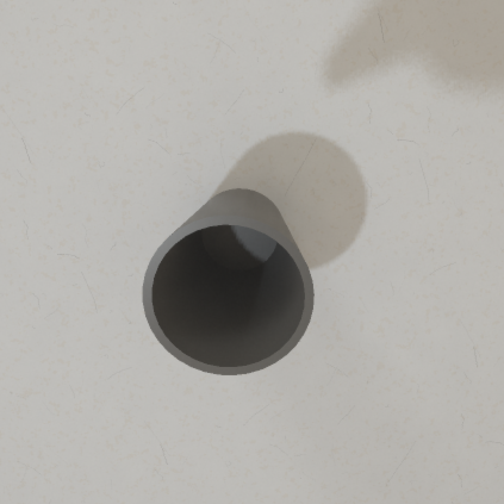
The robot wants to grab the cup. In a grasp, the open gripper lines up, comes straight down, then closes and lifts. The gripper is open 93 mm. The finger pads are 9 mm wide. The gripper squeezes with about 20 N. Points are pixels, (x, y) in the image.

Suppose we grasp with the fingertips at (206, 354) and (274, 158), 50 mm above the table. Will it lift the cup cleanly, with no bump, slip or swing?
Yes
